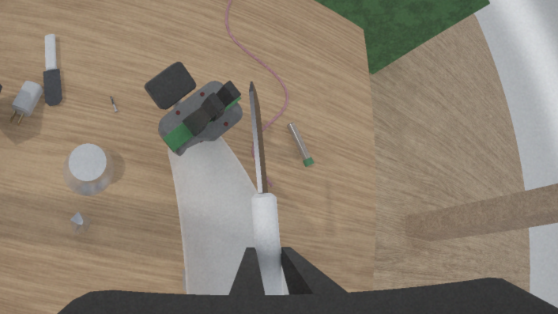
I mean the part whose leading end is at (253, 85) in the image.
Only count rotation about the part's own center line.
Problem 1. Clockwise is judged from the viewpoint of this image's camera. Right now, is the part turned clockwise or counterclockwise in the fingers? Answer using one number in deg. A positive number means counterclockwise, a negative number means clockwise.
10

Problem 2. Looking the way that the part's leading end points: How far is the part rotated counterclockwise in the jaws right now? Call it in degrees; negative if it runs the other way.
10

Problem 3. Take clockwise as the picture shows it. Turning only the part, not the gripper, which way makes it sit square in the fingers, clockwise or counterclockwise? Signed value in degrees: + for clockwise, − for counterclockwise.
10
